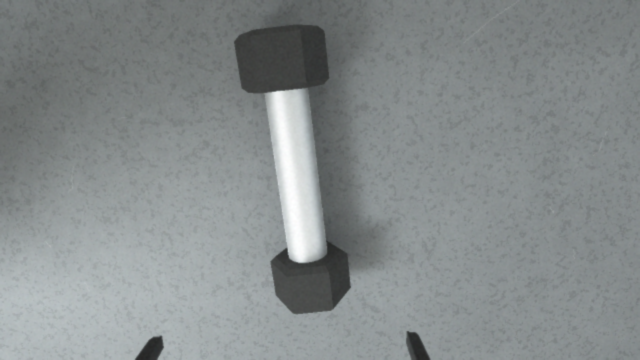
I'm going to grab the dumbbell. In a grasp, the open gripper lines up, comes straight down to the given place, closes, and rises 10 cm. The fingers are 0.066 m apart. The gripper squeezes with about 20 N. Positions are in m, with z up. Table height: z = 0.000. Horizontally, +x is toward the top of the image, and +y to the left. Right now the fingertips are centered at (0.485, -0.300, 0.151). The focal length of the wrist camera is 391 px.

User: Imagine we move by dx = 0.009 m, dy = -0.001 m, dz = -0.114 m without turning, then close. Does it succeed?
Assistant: No.
